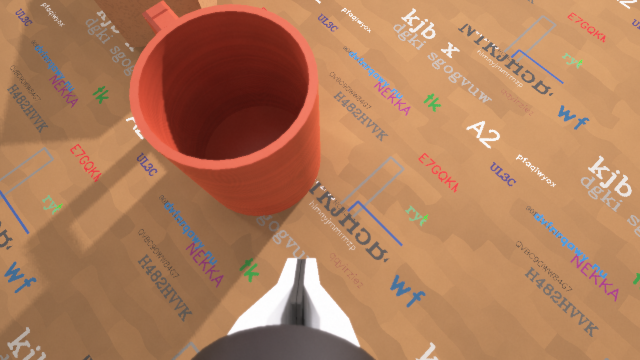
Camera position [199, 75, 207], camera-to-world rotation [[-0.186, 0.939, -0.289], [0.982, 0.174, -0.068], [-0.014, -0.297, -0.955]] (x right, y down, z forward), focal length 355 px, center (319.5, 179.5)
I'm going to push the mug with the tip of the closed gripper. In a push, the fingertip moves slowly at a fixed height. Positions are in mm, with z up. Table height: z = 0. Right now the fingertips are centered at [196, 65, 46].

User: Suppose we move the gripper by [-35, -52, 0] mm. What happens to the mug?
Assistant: It slides, and turns clockwise by about 15° (seen from above).
